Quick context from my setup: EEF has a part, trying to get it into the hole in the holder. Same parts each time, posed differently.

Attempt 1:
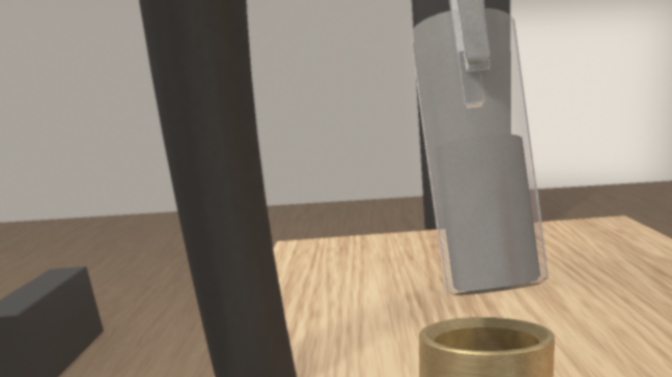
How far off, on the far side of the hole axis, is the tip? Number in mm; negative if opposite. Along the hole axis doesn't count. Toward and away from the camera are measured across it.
1.2
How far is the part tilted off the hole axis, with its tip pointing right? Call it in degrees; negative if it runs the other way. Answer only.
9
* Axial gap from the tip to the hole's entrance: 10.5 mm

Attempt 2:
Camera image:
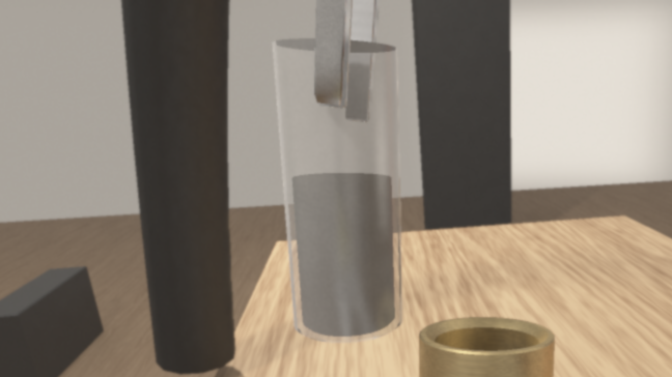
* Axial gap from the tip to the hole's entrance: 2.0 mm

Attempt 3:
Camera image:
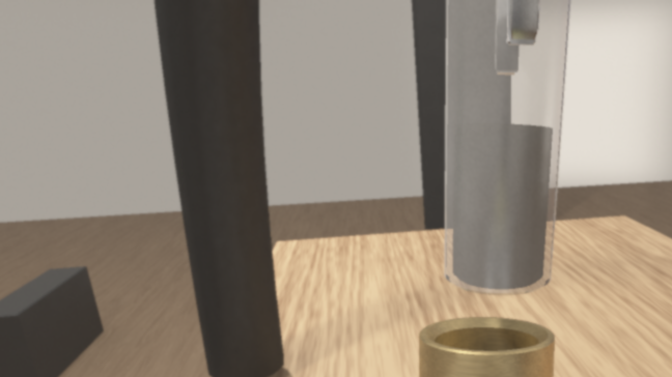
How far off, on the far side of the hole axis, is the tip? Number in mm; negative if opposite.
-1.9
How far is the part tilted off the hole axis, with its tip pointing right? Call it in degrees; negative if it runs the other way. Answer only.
-1
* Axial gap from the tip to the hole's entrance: 13.4 mm

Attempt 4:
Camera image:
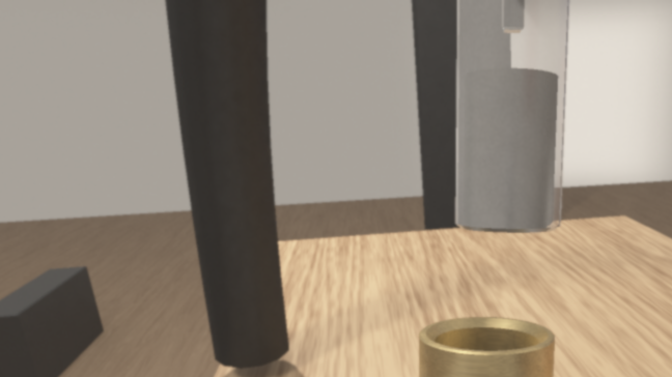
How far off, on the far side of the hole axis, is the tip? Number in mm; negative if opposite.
2.8
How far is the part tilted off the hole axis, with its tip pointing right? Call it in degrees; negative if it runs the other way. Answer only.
0
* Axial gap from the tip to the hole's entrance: 24.7 mm

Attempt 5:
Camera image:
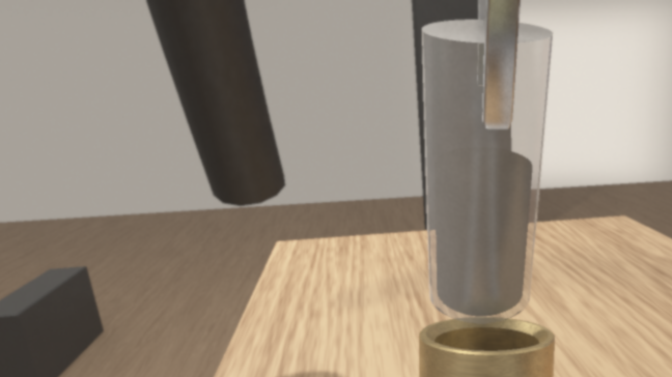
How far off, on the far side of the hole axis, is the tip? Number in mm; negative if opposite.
5.2
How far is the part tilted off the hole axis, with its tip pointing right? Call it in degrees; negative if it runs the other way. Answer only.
-1
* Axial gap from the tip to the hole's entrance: 7.7 mm

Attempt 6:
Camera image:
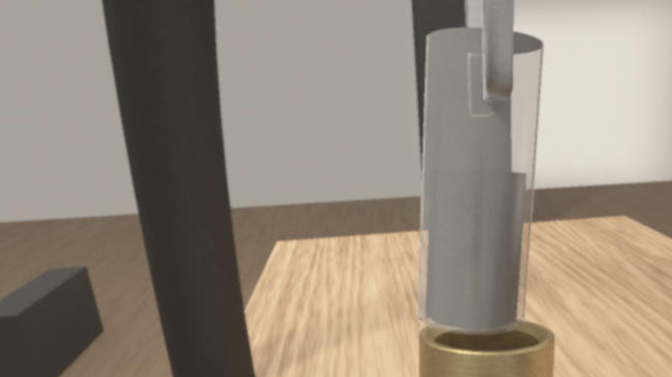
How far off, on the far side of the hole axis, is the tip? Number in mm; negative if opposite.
-4.4
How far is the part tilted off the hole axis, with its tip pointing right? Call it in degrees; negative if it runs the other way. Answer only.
-2
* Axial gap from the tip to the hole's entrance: 3.9 mm

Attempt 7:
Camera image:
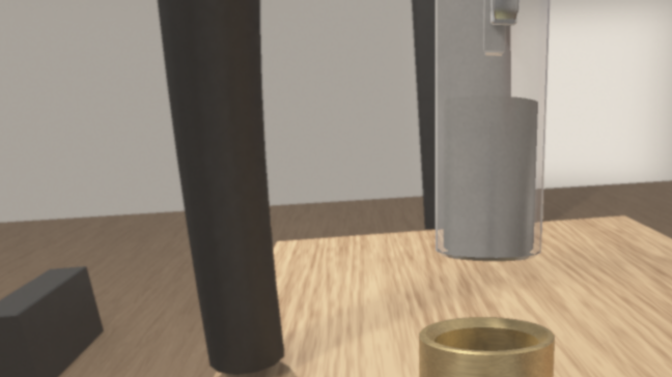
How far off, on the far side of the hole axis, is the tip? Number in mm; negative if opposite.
0.0
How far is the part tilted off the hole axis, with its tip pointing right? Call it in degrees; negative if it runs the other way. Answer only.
0
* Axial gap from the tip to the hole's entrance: 18.8 mm

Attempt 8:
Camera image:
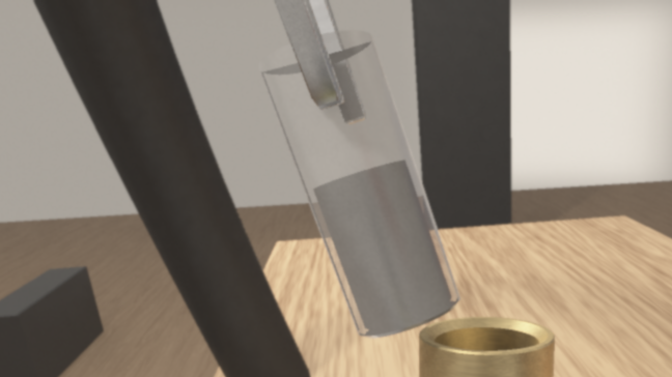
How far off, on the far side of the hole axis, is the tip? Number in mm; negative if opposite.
-3.2
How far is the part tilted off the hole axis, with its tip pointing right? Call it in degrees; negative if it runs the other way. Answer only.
19
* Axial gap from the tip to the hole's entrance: 4.2 mm
